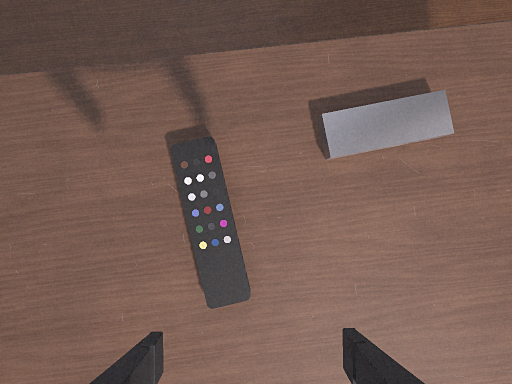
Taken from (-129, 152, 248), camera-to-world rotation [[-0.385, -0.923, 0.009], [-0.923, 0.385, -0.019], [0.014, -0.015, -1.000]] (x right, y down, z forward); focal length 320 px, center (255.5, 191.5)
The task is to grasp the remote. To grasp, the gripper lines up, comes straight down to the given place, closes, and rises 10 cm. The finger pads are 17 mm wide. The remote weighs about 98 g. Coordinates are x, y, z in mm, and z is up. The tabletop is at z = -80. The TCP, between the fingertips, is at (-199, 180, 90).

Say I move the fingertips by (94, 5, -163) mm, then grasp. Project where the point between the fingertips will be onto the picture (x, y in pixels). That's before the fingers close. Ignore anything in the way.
(211, 187)

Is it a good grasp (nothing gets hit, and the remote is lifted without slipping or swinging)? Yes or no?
Yes

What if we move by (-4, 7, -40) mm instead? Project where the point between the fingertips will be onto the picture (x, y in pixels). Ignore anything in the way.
(245, 330)

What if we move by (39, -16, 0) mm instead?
(251, 264)

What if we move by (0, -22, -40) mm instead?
(285, 305)

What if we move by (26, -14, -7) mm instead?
(259, 285)
